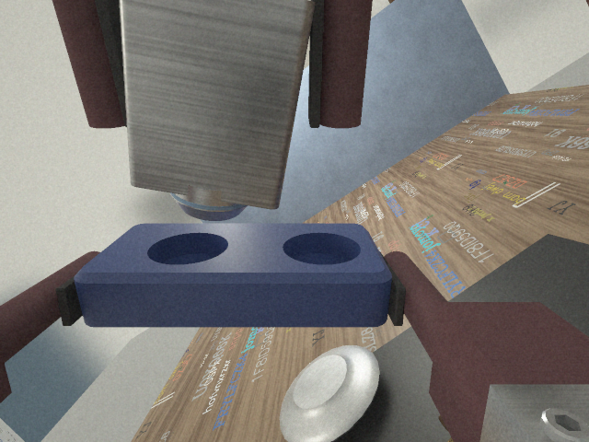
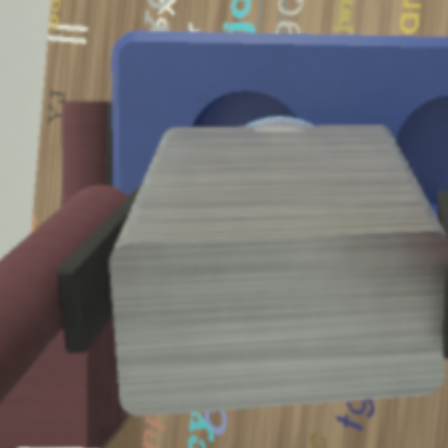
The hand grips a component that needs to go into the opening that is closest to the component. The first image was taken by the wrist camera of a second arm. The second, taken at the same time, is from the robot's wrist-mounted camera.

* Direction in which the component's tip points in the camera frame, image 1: [-0.18, 0.85, 0.49]
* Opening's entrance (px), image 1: [188, 247]
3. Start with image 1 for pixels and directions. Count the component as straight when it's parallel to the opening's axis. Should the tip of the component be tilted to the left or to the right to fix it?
The tip should be tilted to the right.
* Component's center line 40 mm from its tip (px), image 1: [222, 57]
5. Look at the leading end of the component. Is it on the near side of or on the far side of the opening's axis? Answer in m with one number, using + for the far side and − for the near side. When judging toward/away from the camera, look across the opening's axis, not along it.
-0.004
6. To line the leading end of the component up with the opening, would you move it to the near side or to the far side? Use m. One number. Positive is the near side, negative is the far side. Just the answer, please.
-0.004
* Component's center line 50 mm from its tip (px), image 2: [286, 305]
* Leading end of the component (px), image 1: [211, 205]
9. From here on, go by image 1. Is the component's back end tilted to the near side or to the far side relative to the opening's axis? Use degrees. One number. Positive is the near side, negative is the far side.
13
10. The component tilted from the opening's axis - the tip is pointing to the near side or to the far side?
Far side
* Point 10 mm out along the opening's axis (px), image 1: [185, 216]
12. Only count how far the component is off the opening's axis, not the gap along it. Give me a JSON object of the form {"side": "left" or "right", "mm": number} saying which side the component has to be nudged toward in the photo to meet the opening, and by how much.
{"side": "left", "mm": 8}
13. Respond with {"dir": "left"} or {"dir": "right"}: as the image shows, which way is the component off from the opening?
{"dir": "right"}
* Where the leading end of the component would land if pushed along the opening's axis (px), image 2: [291, 161]
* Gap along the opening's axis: 0.014 m
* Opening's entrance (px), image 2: [247, 151]
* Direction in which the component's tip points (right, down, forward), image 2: [-0.17, -0.27, 0.95]
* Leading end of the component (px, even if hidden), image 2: [279, 172]
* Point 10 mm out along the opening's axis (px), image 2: [236, 157]
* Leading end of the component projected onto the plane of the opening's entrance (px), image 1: [215, 249]
